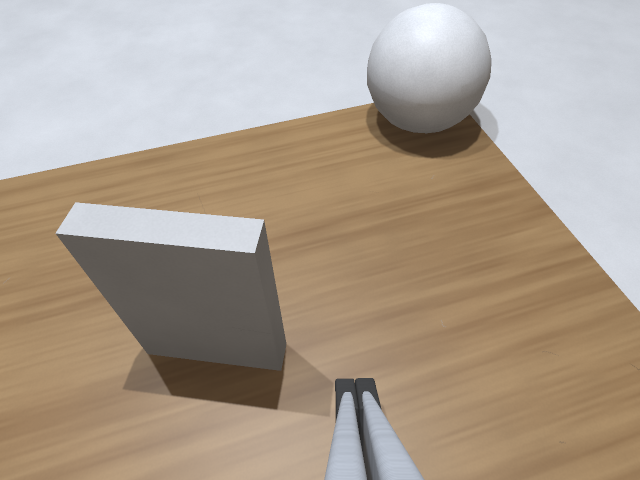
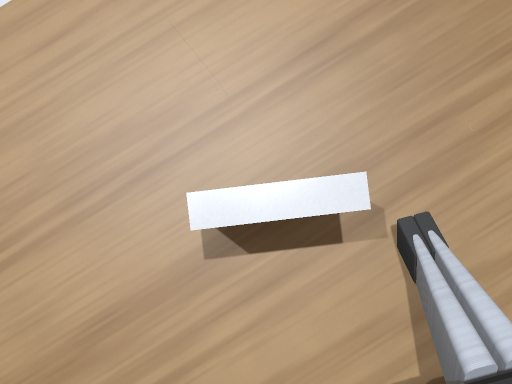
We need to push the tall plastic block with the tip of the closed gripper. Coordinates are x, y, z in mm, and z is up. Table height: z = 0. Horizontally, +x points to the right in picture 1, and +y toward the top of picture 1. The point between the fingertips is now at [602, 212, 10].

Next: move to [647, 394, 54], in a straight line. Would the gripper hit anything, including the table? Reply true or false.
true
